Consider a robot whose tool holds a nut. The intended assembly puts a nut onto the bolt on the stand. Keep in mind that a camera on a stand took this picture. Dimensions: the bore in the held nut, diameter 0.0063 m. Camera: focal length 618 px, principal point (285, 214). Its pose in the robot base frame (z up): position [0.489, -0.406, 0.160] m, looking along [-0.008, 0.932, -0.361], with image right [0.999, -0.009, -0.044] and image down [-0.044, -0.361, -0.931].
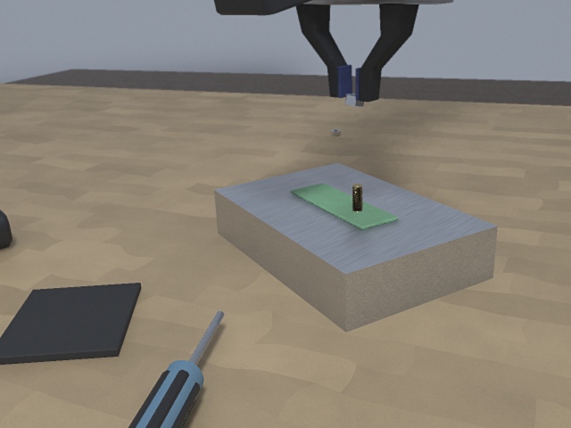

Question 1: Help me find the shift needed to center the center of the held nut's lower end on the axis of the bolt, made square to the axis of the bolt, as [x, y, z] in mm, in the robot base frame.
[2.0, 1.1, 0.0]
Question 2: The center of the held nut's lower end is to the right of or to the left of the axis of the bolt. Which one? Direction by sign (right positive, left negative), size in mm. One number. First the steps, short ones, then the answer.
Leading end at (353, 105), bolt at (357, 185)
Gap along the axis ≈ 45.5 mm
Pushed straight on, it lands at (354, 185)
Its miss has a component of 3.3 px left
Scale that way ≈ 1.8 px/mm
Offset = 3.3 / 1.8 = 1.8 mm
So: -1.8
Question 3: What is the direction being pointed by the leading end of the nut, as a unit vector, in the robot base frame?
[-0.19, -0.03, -0.98]
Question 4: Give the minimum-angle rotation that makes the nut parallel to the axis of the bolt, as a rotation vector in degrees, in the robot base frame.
[2, -11, 0]
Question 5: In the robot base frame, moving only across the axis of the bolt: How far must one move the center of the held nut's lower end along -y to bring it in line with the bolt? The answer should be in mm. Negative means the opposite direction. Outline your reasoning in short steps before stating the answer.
Move right ≈ 1.8 mm, along [0.99, -0.11, 0.00]
Move to the far side ≈ 1.3 mm, along [0.11, 0.99, 0.00]
y: 1.8 × -0.11 + 1.3 × 0.99 = 1.1 mm
So: -1.1
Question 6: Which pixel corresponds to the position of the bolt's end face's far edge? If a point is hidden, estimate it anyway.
(357, 183)
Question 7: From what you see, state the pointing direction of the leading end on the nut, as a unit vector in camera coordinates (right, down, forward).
[-0.15, 0.93, 0.33]
